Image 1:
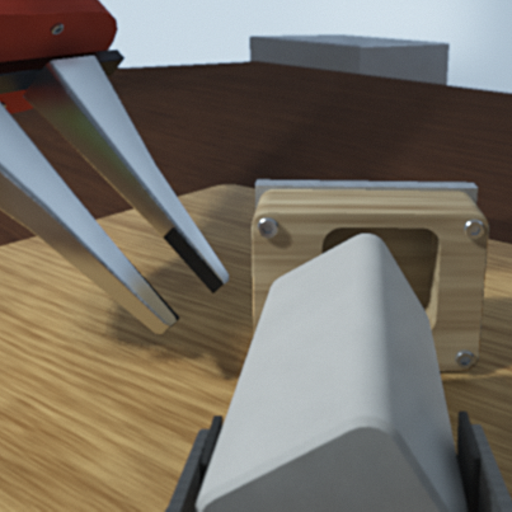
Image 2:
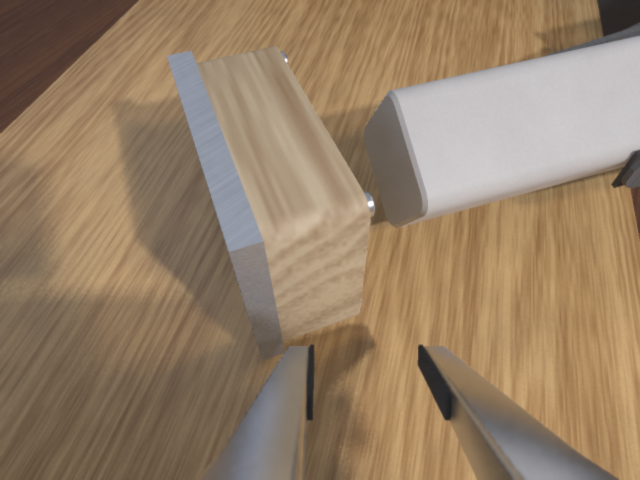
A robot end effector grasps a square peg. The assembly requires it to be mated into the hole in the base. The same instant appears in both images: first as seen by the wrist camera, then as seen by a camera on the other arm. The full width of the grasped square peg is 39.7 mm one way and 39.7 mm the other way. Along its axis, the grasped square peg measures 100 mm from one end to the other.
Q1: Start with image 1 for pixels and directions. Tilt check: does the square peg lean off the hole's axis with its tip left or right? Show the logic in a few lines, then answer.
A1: Tip at (350, 307)
50 mm back along its center line: (345, 393)
If it were straight, that would be at (357, 395)
The difference has a component of 11.5 px left
At about 4.14 px/mm, that's 11.5 / 4.14 = 2.8 mm
Its tail end leans asin(2.8 / 50) = 3° that way, so its tip points right
=> right
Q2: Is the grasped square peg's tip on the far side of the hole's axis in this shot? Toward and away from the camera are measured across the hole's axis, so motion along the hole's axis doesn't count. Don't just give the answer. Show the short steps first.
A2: Image 1: tip at (350, 307), hole at (380, 283)
Image 2: tip at (389, 166), hole at (313, 165)
Let g be the gap along the axis, d the offset away from image 1's camera, and s the offset to the right in image 1
s ≈ -10.9 mm
In image 1 it looks 5.6 mm out along the axis: 0.4 g + 0.92 d + 0.05 s = 5.6
In image 2 it looks 24.4 mm out along the axis: 0.97 g - 0.19 d - 0.13 s = 24.4
Solving: g = 23.0 mm, d = -3.3 mm
=> no
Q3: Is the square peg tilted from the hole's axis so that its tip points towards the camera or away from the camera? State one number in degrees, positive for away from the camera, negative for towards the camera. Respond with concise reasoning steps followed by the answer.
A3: If it were straight, the square peg would be seen about 25° from end-on
It's seen about 24° from end-on
Its tail end leans 25 - 24 = 1° towards the camera, so its tip points away from the camera
=> +1
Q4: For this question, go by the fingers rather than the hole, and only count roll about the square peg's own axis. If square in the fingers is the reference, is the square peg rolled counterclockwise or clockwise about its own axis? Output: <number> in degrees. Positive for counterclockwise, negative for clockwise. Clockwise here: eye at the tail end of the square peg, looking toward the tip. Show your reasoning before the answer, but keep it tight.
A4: Across its tip, its midline runs from (298, 335) to (402, 280)
Square in the fingers, that would run from (290, 307) to (410, 308)
So it's rolled about 30° counterclockwise
=> +30
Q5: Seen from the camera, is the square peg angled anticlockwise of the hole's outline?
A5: Yes
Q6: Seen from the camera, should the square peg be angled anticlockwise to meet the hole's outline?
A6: No
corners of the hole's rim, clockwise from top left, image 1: (322, 227), (441, 228), (435, 336), (321, 336)
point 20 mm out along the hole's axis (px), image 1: (385, 308)
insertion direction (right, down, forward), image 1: [-0.07, -0.27, 0.96]
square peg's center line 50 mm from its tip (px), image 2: (522, 133)
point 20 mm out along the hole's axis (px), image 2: (367, 150)
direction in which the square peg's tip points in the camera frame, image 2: [-0.95, 0.26, -0.16]
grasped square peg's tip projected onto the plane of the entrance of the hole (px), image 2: (325, 184)
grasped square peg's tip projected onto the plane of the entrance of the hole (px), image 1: (347, 279)
